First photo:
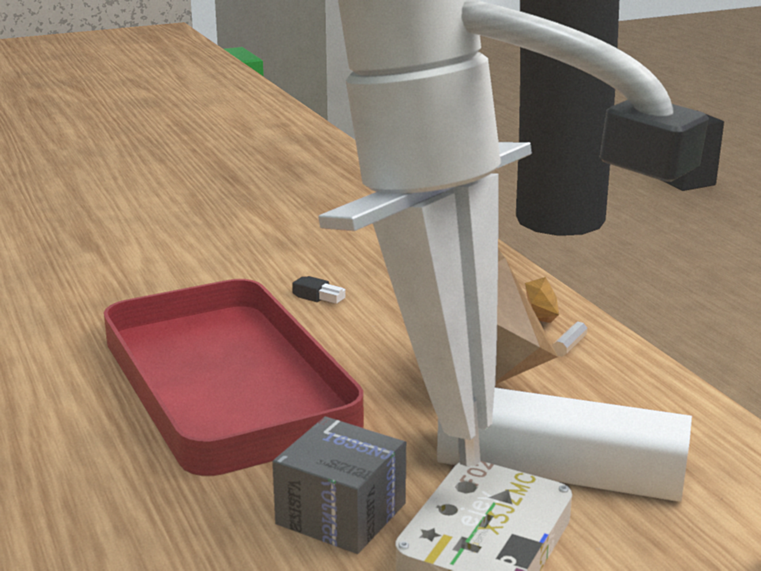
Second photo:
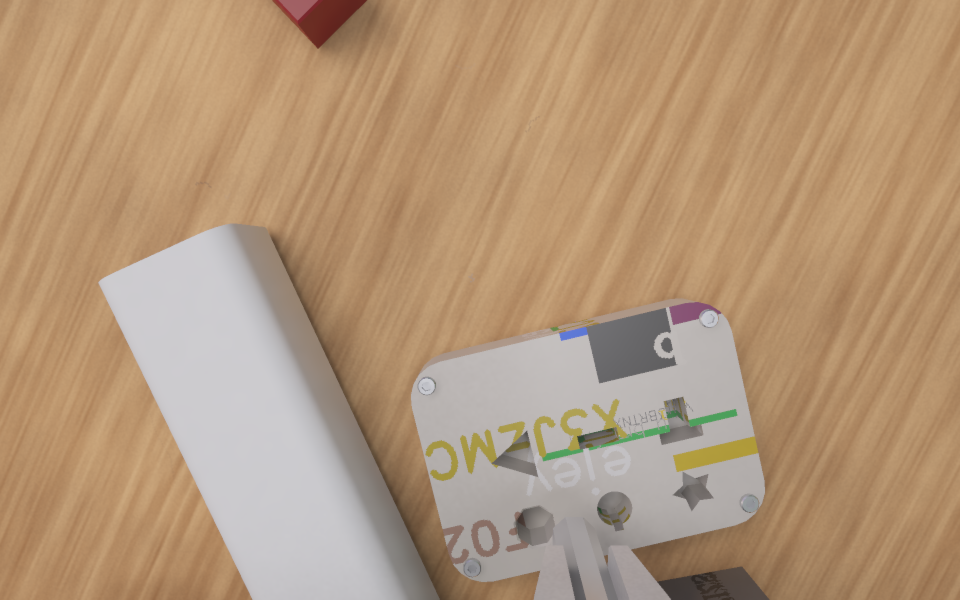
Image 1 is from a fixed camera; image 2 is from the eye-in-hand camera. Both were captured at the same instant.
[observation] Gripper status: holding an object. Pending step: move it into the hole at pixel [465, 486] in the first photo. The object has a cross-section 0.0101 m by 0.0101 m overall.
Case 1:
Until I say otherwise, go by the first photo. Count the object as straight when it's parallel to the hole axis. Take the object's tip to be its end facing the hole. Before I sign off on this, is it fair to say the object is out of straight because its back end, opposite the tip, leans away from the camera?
Yes
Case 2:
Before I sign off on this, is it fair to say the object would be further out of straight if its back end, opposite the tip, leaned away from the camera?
Yes
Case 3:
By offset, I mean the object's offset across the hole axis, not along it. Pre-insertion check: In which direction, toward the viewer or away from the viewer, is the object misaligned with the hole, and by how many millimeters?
Toward the viewer, 10.0 mm
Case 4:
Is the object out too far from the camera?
No
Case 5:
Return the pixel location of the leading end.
(469, 461)
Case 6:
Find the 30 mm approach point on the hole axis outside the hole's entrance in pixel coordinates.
(467, 436)
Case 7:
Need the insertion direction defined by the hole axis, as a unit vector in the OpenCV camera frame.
[0.00, 0.91, 0.42]
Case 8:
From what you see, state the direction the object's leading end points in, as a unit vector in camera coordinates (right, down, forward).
[0.09, 0.93, 0.36]
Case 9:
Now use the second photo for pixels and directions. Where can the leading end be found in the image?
(573, 536)
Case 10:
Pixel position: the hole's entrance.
(535, 526)
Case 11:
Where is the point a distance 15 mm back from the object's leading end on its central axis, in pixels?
(582, 571)
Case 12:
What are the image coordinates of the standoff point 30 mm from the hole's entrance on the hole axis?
(545, 579)
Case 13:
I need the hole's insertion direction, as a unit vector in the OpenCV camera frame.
[0.00, -0.07, 1.00]
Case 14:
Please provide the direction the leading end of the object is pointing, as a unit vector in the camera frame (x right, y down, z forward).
[0.00, -0.18, 0.98]
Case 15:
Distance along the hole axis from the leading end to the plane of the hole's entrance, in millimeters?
22.1 mm
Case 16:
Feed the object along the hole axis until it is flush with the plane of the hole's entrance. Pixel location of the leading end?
(562, 502)
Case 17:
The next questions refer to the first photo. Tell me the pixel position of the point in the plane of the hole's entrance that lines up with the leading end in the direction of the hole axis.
(468, 498)
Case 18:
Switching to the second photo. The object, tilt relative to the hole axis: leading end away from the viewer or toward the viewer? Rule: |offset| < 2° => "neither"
toward
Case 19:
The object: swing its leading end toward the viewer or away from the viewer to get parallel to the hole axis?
away
